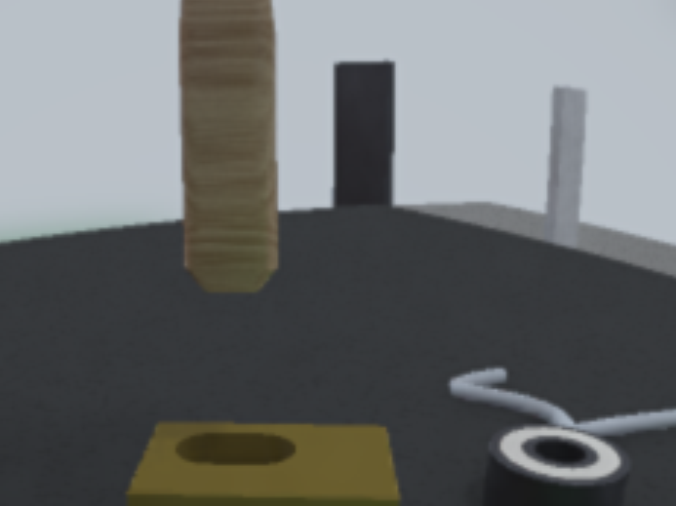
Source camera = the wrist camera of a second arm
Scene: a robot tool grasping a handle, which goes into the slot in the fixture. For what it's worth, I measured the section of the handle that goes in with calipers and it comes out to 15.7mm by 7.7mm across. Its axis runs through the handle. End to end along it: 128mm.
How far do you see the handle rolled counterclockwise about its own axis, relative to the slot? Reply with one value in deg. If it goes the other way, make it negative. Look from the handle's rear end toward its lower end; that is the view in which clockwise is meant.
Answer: 0

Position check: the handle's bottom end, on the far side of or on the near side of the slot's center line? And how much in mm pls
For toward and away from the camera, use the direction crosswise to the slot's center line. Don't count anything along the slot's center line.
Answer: near side, 0.6 mm

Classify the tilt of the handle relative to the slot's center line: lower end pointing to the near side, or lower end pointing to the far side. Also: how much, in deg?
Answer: 0°

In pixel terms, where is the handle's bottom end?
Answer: x=231, y=289

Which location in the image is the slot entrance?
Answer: x=235, y=448

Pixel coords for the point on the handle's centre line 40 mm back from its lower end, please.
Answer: x=227, y=53

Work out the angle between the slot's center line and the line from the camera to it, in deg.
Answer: 66°

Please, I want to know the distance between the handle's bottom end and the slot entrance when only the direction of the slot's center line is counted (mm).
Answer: 29.8 mm

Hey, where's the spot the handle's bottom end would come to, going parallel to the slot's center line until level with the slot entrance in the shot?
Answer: x=234, y=449

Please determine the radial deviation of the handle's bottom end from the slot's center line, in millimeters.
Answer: 0.6 mm
